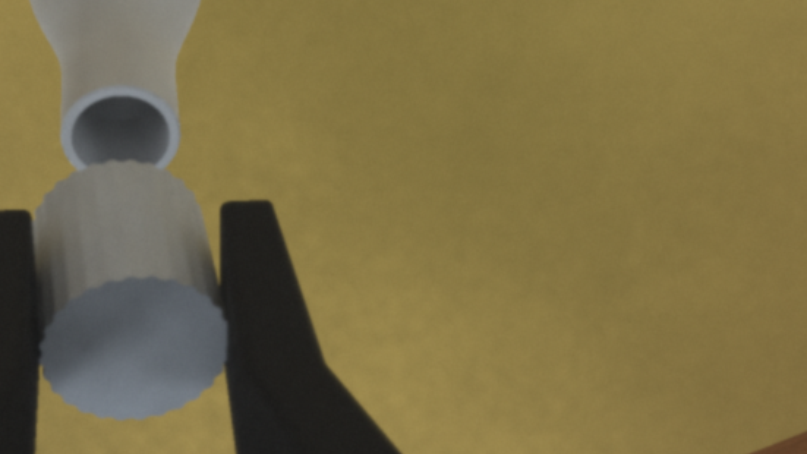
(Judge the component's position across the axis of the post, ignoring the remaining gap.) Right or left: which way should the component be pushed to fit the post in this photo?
It should be pushed to the right.

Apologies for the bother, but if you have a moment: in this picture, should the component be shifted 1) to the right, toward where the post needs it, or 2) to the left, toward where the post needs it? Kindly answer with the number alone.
1

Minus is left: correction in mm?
1 mm

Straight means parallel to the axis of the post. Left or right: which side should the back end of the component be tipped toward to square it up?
Left
